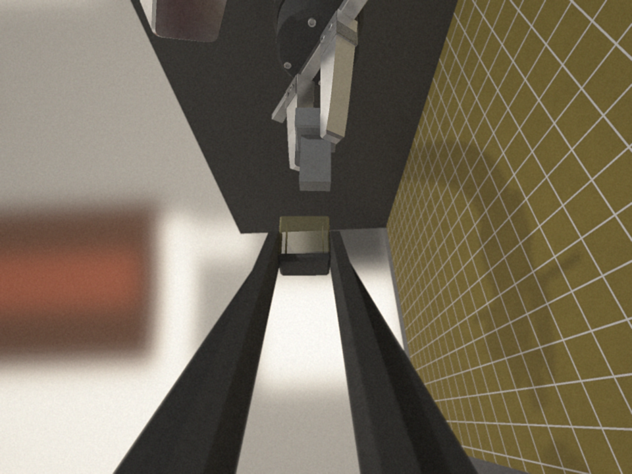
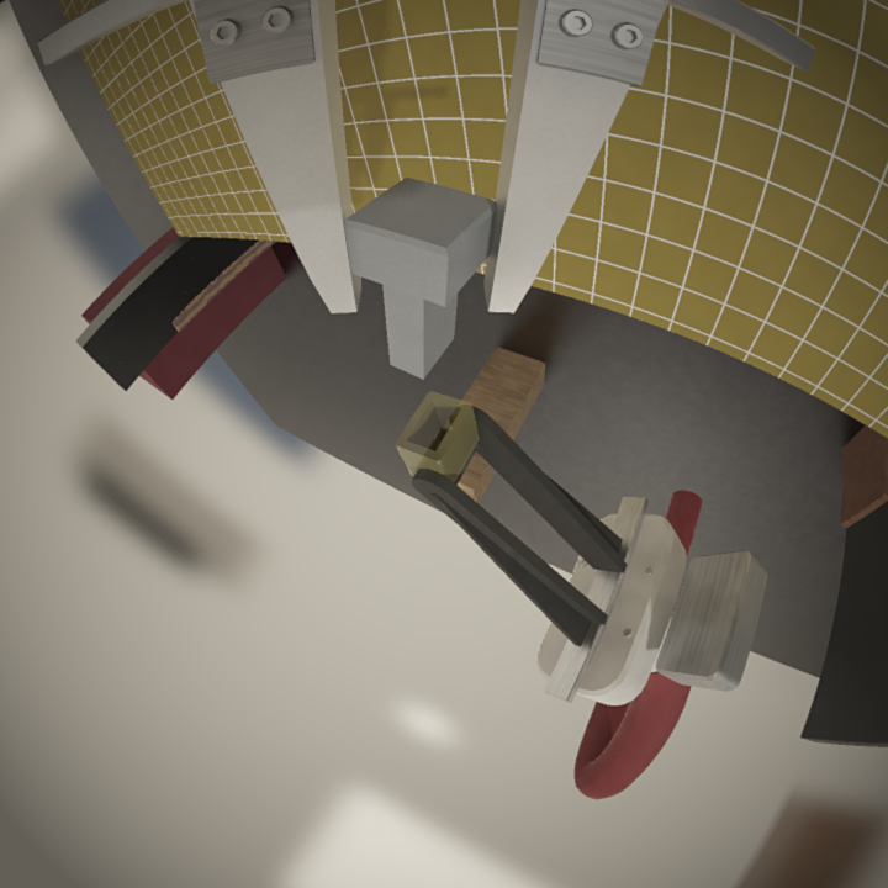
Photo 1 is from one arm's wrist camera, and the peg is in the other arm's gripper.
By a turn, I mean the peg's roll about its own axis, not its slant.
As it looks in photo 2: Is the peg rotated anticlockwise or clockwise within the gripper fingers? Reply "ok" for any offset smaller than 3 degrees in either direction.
clockwise

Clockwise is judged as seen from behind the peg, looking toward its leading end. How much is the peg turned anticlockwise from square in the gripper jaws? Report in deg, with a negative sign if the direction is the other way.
-30
